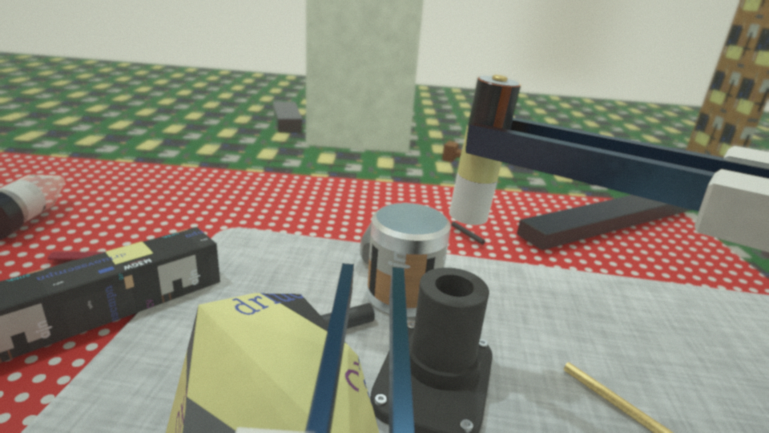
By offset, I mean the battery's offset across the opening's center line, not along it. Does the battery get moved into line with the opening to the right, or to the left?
left
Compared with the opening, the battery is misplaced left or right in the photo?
Right
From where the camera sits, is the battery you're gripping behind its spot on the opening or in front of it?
Behind
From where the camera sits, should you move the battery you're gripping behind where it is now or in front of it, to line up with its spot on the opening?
In front
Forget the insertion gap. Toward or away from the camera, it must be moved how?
Toward the camera
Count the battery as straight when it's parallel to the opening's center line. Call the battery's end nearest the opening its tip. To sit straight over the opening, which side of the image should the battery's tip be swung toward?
Right
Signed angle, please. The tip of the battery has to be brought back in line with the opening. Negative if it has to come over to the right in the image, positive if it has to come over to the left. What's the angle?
-3°
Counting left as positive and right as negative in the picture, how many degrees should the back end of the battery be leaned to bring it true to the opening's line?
3°
